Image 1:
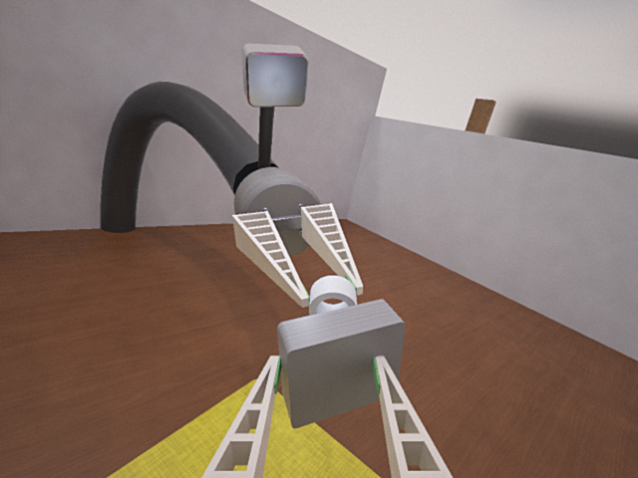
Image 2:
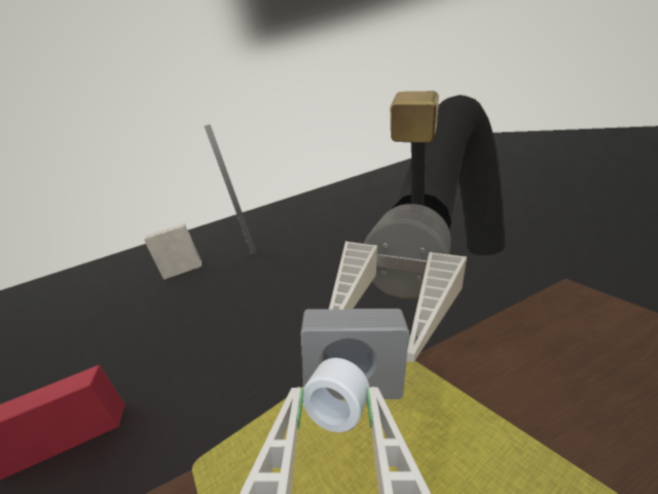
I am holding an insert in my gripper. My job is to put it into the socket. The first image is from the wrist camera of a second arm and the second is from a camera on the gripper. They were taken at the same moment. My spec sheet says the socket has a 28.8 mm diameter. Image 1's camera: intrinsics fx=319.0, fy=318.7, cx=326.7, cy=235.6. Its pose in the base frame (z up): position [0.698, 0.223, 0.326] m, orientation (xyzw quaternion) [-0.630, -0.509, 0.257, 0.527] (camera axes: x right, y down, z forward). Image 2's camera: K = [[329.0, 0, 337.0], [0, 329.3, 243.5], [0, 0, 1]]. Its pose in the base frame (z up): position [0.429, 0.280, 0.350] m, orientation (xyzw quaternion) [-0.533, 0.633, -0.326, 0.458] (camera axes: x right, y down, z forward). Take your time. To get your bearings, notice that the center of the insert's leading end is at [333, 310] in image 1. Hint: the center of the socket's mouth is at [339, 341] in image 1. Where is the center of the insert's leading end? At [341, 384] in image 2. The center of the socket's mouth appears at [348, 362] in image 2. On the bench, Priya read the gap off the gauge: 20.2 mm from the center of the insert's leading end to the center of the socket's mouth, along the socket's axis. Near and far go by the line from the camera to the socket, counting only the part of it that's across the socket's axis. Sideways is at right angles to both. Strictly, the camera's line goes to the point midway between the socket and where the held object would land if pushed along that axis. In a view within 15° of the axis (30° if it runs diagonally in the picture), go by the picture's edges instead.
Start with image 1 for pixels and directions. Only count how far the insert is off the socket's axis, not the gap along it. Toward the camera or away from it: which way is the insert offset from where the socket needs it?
Toward
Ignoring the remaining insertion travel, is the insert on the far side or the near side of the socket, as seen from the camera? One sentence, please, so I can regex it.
It is on the near side.
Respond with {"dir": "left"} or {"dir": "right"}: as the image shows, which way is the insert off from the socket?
{"dir": "right"}
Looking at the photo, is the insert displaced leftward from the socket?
No
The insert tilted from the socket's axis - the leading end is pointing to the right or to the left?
Left
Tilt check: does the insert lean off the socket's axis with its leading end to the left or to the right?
Left
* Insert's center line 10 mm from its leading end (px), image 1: [333, 299]
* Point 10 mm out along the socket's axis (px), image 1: [332, 329]
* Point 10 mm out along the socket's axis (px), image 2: [348, 375]
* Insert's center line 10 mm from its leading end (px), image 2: [334, 397]
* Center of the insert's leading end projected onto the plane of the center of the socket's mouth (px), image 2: [341, 356]
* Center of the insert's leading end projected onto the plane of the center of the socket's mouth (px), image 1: [346, 333]
